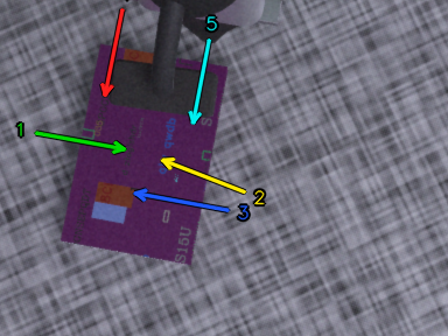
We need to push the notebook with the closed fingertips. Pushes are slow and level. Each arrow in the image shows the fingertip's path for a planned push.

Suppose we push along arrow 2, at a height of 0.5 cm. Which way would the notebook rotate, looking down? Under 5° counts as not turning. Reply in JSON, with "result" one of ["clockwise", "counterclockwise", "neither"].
{"result": "neither"}

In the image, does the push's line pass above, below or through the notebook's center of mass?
Through it

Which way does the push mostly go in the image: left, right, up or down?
left
